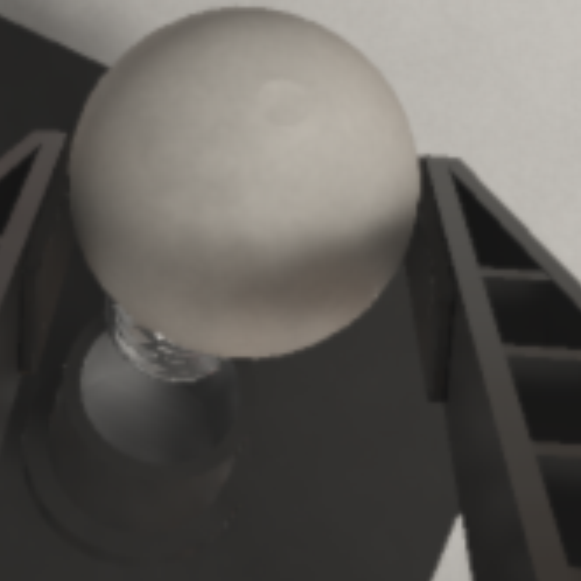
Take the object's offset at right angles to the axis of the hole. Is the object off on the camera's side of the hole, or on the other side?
the other side

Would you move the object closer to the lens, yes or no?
Yes

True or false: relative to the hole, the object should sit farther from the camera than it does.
False

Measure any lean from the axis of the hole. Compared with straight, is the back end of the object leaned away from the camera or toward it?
Toward the camera

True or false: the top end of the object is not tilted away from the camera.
True

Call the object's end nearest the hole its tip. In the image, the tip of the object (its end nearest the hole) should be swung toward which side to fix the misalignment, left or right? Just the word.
right

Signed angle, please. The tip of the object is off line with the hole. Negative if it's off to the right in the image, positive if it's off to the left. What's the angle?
3°

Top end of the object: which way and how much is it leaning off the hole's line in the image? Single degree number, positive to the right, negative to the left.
3°
